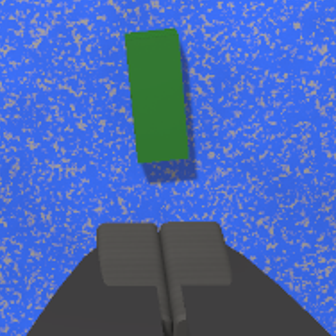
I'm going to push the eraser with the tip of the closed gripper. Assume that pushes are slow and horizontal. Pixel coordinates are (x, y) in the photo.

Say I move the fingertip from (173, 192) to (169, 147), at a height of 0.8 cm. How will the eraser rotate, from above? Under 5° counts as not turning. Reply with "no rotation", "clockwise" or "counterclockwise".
no rotation
